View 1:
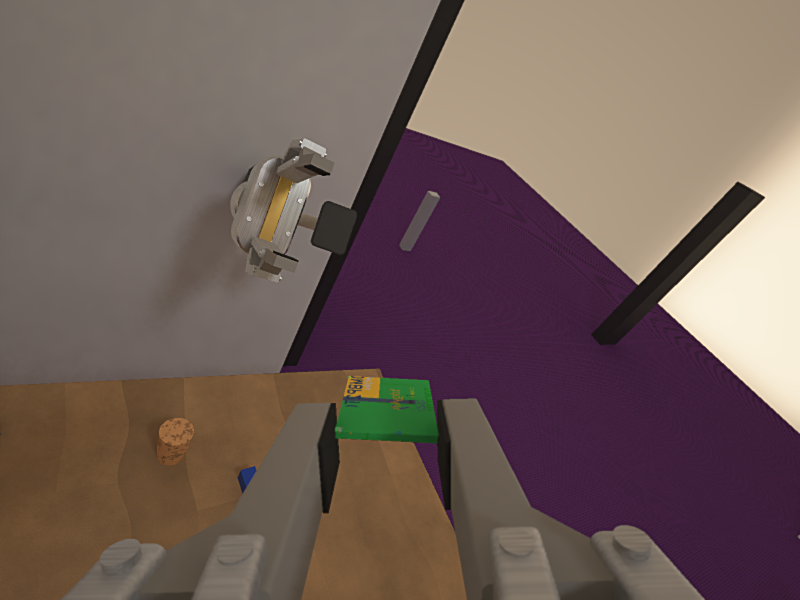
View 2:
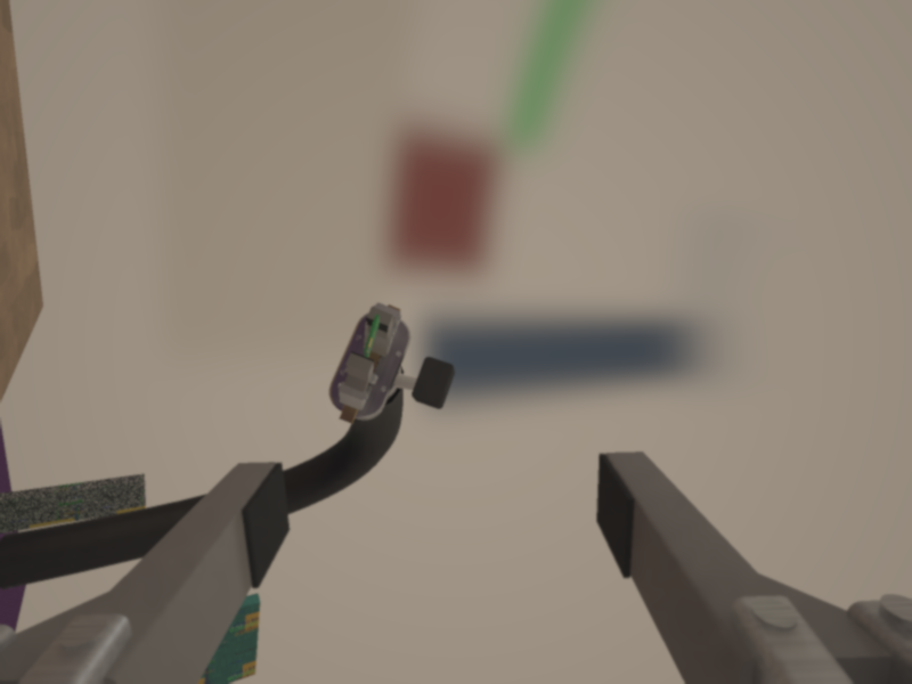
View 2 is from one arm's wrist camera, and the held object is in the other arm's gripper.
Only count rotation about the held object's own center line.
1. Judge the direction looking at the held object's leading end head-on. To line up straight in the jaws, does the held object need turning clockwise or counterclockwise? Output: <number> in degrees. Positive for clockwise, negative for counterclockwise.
+5
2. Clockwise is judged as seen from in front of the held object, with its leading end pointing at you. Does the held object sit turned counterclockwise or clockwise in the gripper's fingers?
Counterclockwise
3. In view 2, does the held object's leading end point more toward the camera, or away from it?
Toward
